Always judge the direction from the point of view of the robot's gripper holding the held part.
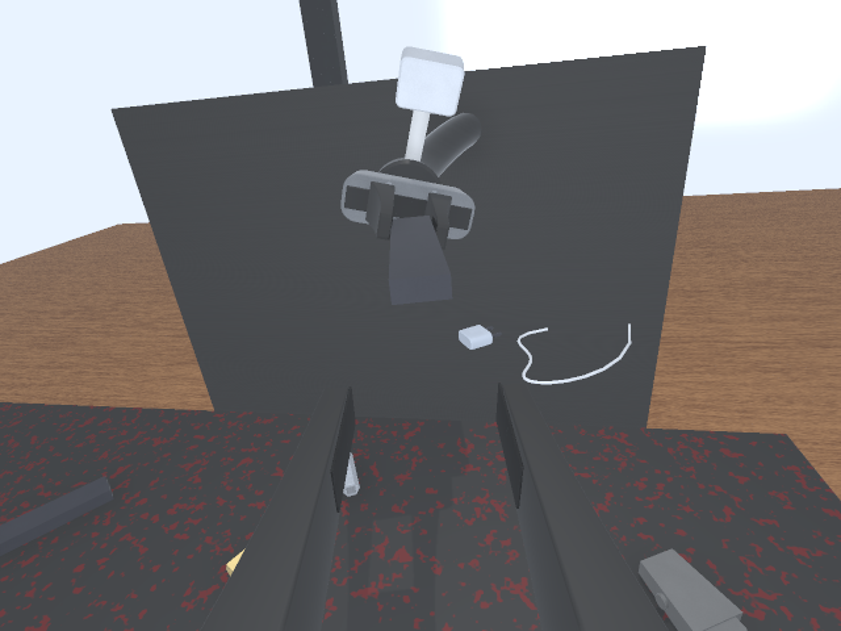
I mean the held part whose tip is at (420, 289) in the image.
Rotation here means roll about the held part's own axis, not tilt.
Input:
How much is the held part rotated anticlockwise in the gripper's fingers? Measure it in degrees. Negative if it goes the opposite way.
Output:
-15.8

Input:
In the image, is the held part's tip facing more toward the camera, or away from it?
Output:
toward
